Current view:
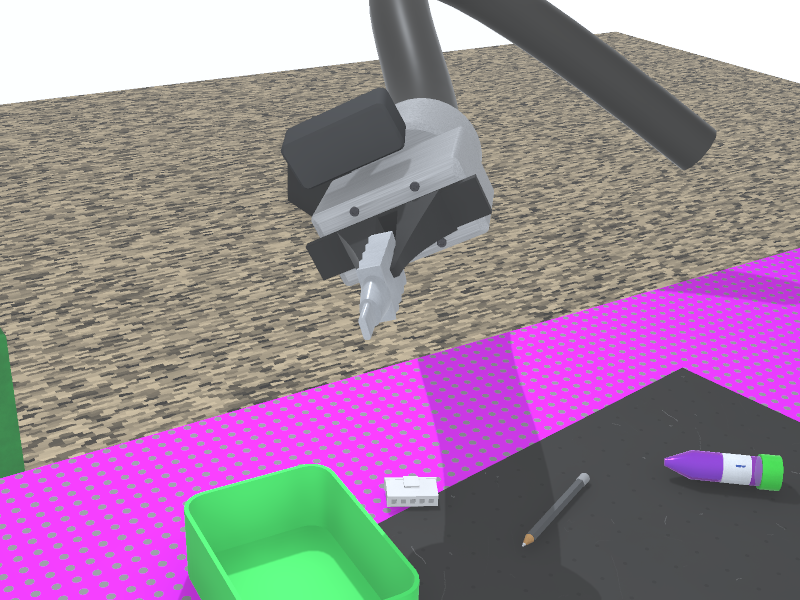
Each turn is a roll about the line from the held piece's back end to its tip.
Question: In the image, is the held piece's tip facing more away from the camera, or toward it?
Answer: Toward

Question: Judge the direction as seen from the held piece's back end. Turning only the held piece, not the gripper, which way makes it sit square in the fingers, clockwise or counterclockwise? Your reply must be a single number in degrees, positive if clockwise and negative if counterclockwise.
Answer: +10
